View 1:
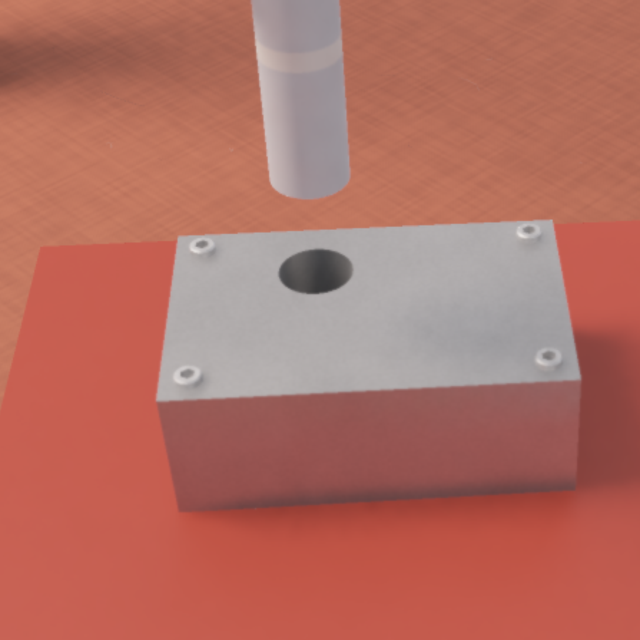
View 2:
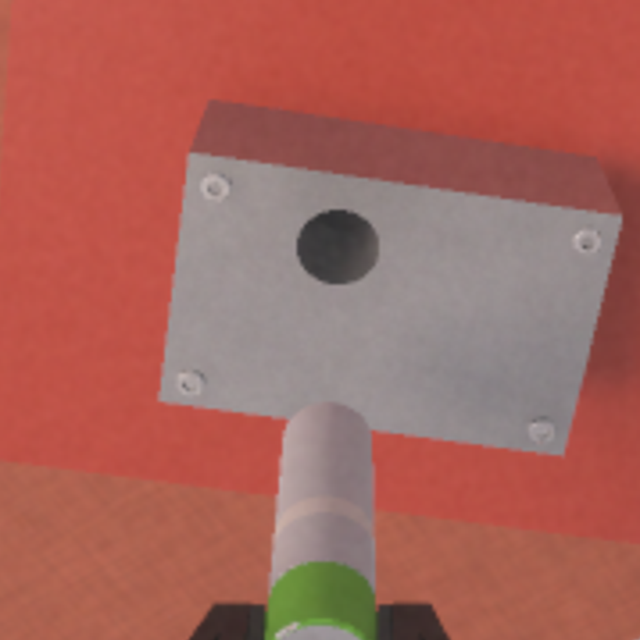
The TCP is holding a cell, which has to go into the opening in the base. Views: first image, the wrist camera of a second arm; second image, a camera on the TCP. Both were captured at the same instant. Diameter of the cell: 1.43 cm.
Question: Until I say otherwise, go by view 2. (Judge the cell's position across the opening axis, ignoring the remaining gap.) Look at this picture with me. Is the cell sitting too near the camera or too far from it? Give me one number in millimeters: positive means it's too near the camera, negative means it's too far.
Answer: -18.0 mm
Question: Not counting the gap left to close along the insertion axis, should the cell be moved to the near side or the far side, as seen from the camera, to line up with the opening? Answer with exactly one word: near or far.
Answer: near
